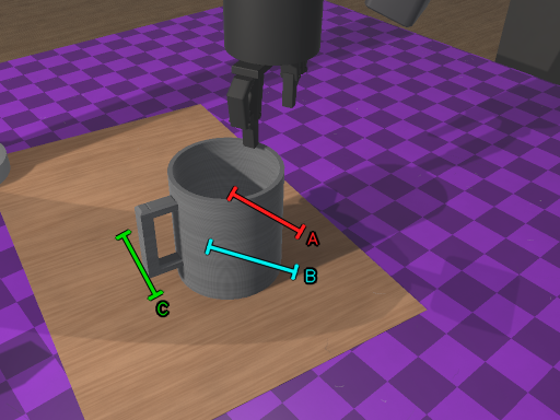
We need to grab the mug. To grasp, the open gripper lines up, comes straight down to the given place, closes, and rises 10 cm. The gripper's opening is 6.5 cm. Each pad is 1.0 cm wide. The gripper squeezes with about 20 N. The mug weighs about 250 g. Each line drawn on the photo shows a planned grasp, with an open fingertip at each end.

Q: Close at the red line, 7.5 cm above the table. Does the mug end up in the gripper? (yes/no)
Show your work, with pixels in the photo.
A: Open fingertips: (232, 193) and (300, 231)
Way in: clear.
The fingers overlap it by 1.8 cm from their tips.
Width at the pads: 0.3 cm
Once gripped, the pads press on it head-on.
Weight: about 250 g
Center of mass: (221, 227), 4.3 cm horizontally from the middle of where it's gripped
The pads can hold that.
Answer: yes
